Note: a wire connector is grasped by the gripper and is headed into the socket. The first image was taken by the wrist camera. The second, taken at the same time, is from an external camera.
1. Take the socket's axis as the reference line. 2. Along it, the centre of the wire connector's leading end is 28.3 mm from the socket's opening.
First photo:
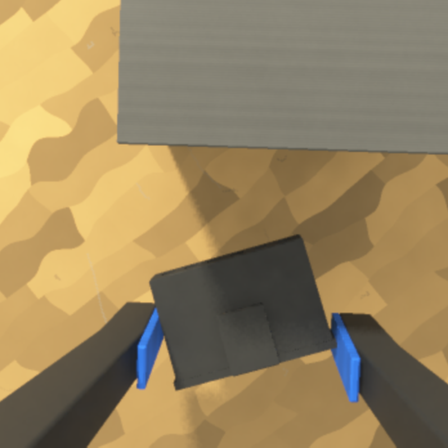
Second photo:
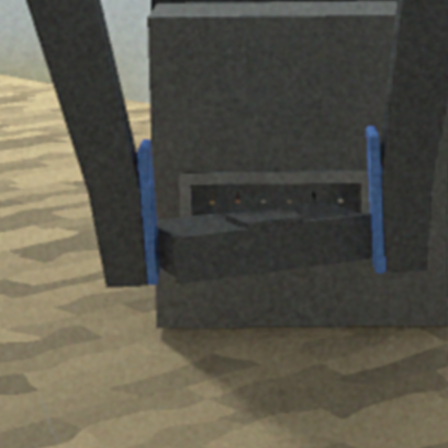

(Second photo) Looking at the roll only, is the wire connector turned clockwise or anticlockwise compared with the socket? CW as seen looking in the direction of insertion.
Anticlockwise

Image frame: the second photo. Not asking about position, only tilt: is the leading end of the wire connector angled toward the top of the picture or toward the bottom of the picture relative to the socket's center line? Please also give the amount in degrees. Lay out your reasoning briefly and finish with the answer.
Leading end at (237, 230)
20 mm back along its center line: (266, 243)
If it were straight, that would be at (235, 255)
The difference has a component of 10.4 px toward the top of the picture
At about 4.83 px/mm, that's 10.4 / 4.83 = 2.2 mm
Its rear end leans asin(2.2 / 20) = 6° that way, so its leading end points toward the bottom of the picture
Answer: 6 degrees down

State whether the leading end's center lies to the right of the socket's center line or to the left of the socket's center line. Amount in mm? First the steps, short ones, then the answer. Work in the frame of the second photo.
Leading end at (237, 230), socket at (276, 203)
Gap along the axis ≈ 28.3 mm
Pushed straight in, it lands at (239, 200)
Its miss has a component of 36.4 px to the left
Scale that way ≈ 4.3 px/mm
Offset = 36.4 / 4.3 = 8.5 mm
Answer: 8.5 mm left

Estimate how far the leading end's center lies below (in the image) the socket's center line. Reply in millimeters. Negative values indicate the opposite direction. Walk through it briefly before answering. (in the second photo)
Leading end at (237, 230), socket at (276, 203)
Gap along the axis ≈ 28.3 mm
Pushed straight in, it lands at (239, 200)
Its miss has a component of 2.7 px toward the top of the picture
Scale that way ≈ 4.17 px/mm
Offset = 2.7 / 4.17 = 0.6 mm
Answer: -0.6

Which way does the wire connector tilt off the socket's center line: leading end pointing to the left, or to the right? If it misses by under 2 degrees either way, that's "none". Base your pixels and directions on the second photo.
Left

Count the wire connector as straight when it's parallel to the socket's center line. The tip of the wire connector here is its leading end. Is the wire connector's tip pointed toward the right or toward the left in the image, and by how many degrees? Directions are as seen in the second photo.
Toward the left, 18°
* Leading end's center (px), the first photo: (225, 256)
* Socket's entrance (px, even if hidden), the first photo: (263, 144)
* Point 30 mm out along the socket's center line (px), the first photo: (258, 263)
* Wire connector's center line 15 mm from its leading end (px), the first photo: (242, 315)
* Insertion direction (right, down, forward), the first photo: [0.03, -1.00, -0.04]
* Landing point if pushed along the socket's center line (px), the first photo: (229, 143)
